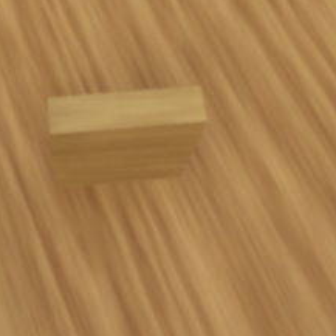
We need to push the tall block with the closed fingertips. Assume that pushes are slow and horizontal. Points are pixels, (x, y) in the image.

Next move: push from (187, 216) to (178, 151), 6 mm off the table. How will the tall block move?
It slides, and turns counterclockwise by about 20° (seen from above).
